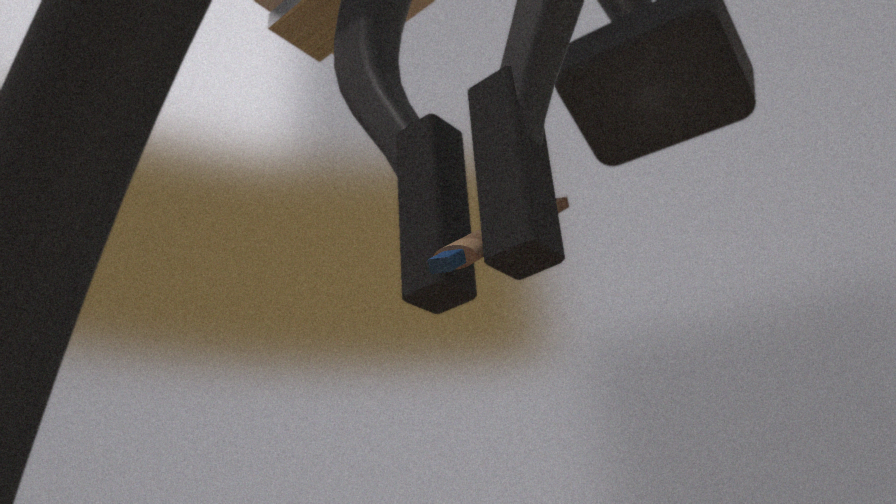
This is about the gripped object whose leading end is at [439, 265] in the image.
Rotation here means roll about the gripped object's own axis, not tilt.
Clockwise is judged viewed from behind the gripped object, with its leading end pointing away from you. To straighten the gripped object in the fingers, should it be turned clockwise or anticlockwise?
clockwise

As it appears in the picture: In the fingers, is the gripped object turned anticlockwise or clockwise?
clockwise

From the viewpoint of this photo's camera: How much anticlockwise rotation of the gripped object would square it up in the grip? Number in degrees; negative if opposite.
15.2

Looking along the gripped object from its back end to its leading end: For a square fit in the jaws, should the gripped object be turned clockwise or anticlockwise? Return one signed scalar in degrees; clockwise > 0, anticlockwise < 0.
15.2
